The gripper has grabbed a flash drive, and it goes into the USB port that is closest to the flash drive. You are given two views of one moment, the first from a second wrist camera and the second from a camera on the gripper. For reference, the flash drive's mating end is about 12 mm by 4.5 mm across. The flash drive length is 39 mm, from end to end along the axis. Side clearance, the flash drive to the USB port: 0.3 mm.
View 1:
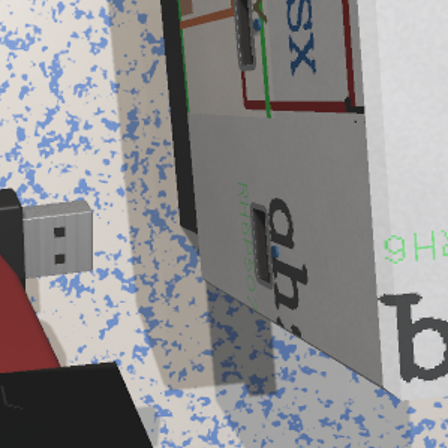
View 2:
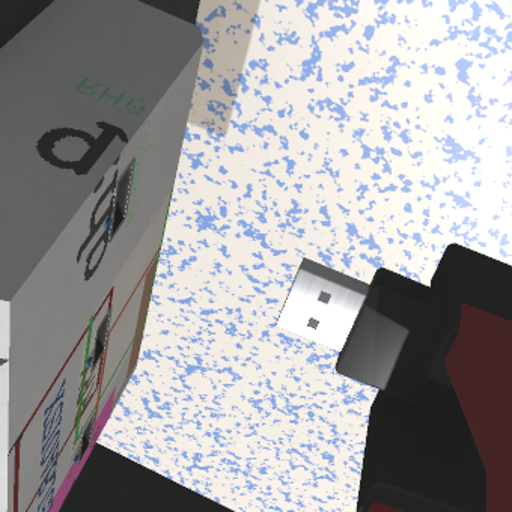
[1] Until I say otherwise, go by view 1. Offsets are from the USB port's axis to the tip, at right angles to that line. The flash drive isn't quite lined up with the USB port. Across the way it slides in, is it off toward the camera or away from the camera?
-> toward

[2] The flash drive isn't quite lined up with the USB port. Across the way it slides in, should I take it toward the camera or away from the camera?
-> away

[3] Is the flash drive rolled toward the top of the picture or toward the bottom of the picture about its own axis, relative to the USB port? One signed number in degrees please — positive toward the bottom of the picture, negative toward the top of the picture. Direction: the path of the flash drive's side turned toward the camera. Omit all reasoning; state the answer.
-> 20

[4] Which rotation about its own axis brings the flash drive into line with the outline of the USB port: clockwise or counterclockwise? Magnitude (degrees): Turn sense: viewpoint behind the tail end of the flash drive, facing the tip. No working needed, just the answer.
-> 20° counterclockwise

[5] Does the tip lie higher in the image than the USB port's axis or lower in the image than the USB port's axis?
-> Higher

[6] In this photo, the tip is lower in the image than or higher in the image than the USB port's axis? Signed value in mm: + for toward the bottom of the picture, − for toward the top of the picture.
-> -5.0

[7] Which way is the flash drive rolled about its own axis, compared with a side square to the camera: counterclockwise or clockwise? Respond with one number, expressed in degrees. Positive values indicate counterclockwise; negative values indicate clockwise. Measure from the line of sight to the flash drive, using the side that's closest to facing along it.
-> -31

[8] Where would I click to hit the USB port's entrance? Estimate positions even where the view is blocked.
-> (261, 245)

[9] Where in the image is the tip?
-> (89, 235)

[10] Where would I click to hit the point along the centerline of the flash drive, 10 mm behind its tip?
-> (31, 242)

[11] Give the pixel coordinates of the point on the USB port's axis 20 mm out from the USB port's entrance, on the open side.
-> (144, 258)

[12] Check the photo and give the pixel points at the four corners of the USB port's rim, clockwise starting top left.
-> (252, 207), (265, 211), (271, 284), (258, 277)

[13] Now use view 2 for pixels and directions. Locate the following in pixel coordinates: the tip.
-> (289, 291)

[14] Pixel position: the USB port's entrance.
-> (121, 201)

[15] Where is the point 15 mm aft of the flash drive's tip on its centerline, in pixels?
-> (372, 325)

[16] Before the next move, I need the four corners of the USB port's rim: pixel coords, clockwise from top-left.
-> (132, 162), (124, 218), (110, 238), (118, 182)

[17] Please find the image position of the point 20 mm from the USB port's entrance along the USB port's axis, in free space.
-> (243, 247)

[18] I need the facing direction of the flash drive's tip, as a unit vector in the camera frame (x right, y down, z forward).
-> [-0.91, -0.38, -0.15]

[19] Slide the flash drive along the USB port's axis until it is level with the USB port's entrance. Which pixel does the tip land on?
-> (116, 226)

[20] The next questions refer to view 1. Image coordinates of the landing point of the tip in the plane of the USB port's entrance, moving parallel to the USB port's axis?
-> (261, 216)
